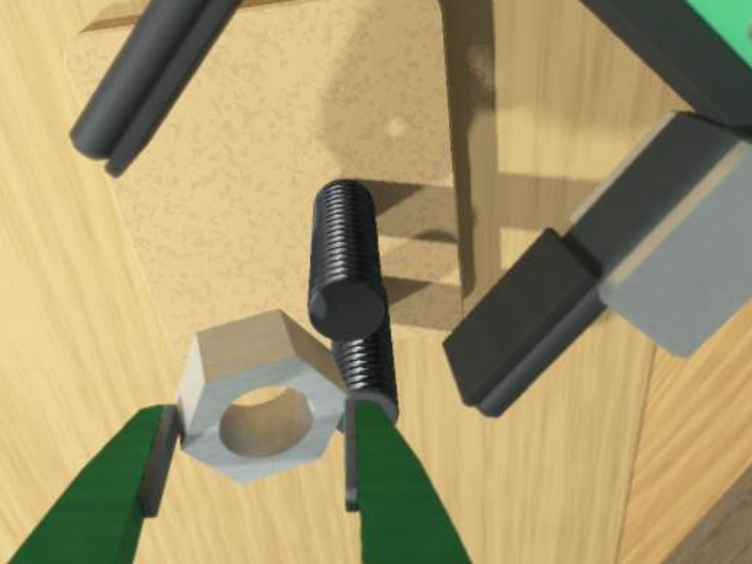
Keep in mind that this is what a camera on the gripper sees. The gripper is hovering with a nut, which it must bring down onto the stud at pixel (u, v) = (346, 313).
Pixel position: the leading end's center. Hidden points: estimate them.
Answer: (253, 371)

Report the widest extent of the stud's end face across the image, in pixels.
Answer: 72 px

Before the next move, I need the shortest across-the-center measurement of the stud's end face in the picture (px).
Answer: 58 px

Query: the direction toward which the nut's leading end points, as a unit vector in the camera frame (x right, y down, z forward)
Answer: [-0.29, -0.54, 0.79]

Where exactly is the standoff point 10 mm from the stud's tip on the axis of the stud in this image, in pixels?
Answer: (346, 345)

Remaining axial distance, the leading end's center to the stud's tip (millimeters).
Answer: 14.4 mm

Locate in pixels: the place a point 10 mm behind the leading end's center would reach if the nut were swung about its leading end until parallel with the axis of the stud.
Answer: (247, 410)

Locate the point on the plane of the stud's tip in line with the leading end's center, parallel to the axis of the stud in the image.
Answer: (260, 324)

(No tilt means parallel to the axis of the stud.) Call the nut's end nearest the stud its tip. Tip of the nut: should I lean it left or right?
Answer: Right.

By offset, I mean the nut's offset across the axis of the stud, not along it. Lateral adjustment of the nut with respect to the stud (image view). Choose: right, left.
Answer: Right

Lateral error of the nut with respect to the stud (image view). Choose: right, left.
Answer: Left

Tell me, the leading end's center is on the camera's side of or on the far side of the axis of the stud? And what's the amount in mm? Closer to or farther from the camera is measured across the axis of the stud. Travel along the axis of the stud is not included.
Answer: Far side, 4.1 mm
